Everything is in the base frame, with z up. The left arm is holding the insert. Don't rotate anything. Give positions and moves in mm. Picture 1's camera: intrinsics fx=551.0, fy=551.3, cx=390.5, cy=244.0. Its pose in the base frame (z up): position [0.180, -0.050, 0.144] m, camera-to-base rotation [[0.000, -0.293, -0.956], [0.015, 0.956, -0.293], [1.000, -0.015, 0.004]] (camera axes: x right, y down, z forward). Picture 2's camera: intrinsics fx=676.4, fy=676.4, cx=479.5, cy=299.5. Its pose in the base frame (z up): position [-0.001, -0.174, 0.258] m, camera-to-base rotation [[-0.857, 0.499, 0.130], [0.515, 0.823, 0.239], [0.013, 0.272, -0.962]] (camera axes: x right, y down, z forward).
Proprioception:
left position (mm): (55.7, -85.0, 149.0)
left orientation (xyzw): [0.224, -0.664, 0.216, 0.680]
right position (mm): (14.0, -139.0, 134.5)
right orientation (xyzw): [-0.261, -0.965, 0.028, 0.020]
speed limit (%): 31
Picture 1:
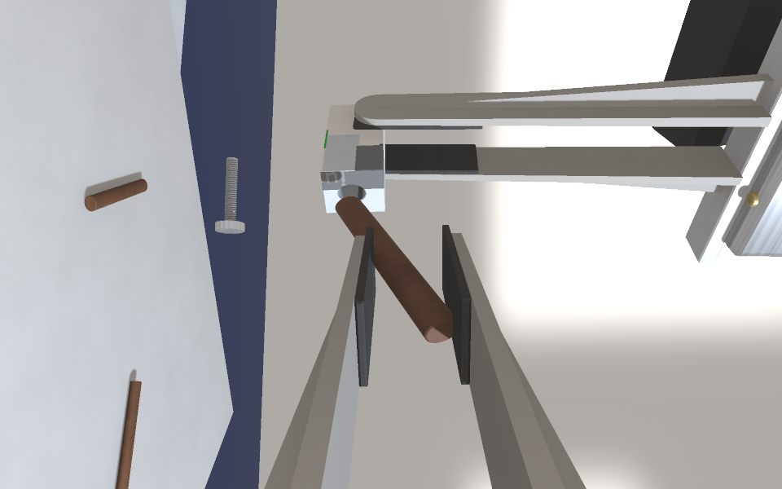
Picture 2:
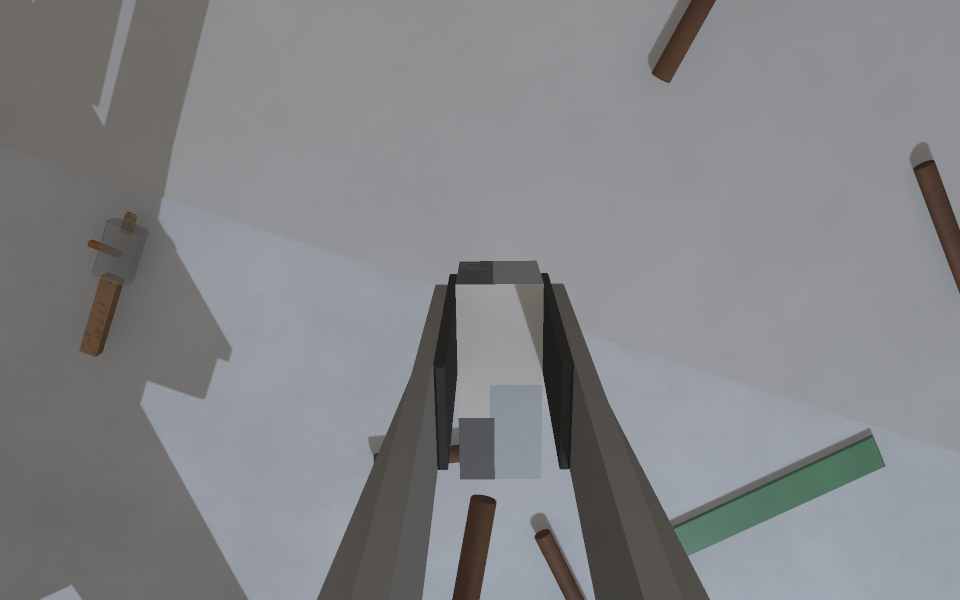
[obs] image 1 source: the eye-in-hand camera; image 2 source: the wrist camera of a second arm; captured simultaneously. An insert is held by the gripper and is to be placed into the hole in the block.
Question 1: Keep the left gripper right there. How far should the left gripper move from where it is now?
(0.0, 0.0, 0.0)

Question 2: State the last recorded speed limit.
31%

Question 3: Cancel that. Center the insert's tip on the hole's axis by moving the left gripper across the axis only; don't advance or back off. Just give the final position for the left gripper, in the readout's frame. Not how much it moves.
(52.4, -83.1, 149.3)
